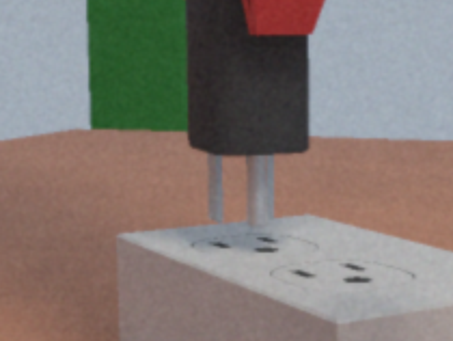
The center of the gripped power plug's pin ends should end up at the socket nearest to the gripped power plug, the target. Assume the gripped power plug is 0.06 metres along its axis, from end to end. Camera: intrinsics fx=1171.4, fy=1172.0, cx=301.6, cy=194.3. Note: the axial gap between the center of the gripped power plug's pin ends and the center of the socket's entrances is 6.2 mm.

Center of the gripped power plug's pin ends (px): (248, 222)
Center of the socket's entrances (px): (254, 246)
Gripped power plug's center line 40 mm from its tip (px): (246, 49)
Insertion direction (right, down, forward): [0.01, 0.99, 0.14]
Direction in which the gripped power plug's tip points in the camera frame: [0.01, 0.99, 0.14]
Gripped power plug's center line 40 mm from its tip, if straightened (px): (246, 49)
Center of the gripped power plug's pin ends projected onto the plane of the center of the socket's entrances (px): (249, 248)

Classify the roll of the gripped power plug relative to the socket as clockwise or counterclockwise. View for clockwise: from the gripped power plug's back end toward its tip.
Clockwise

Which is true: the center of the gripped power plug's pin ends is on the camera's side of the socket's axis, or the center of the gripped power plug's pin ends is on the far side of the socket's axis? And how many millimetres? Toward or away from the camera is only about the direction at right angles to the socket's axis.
Can't tell exactly from this view: somewhere between 9.0 mm to the camera's side and 2.0 mm to the far side. A closer look or another angle would help.
